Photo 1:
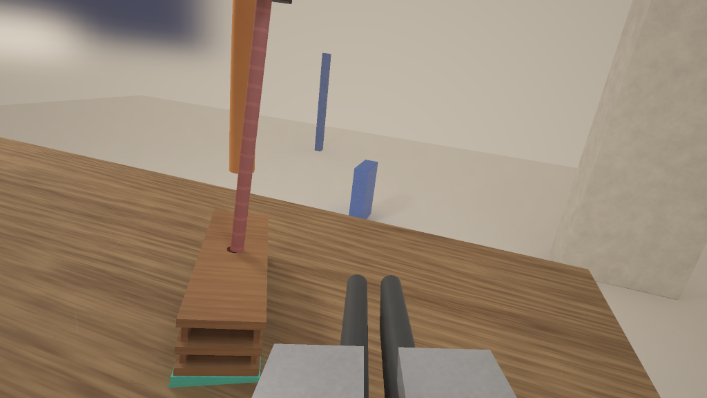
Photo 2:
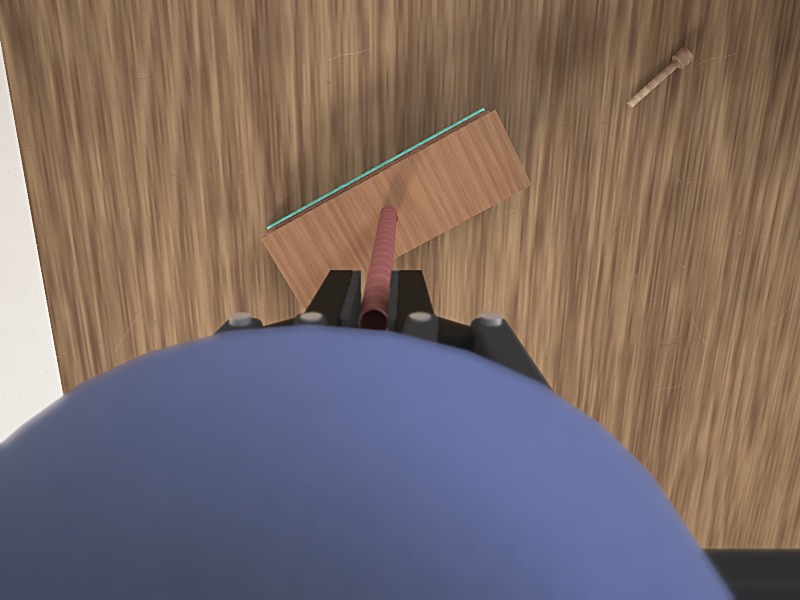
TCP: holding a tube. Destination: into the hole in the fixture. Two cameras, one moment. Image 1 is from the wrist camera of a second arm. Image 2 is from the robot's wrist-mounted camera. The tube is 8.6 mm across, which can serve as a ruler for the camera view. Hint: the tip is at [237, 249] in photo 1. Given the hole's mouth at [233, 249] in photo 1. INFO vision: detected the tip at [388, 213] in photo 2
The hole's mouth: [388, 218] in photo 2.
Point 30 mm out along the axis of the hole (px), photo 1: [238, 207]
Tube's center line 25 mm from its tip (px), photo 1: [240, 214]
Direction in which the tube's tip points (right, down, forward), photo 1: [-0.17, 0.95, 0.26]
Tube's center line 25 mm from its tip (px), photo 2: [387, 222]
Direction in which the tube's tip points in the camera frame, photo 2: [0.00, -0.30, 0.96]
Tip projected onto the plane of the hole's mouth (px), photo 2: [388, 213]
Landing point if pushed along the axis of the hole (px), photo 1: [236, 250]
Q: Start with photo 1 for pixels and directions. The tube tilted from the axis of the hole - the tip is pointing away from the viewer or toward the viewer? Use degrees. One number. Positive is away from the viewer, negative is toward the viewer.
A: -4.5
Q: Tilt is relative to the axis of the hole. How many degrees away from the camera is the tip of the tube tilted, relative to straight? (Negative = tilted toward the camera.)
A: -4.5°
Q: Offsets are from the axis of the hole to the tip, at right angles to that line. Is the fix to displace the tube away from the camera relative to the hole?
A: Yes
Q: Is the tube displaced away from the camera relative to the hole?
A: No
